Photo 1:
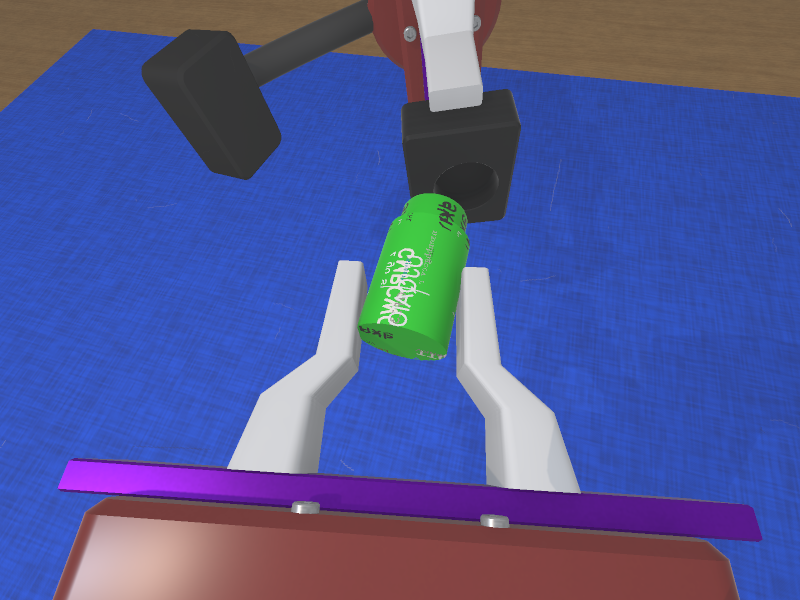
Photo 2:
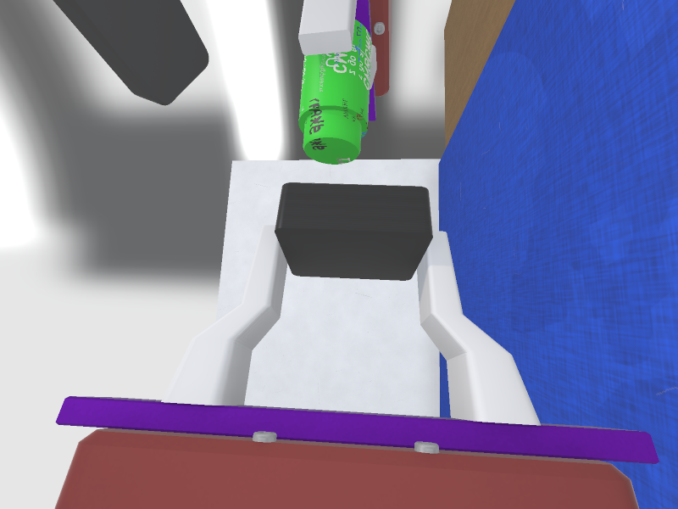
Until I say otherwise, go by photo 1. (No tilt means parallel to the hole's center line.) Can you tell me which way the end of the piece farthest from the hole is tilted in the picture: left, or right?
Left

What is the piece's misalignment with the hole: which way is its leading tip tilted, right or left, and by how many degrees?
Right, 16 degrees

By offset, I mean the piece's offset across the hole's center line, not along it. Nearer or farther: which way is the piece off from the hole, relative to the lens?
Nearer

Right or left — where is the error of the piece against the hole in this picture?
Left

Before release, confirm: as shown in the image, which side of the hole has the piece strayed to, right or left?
Left
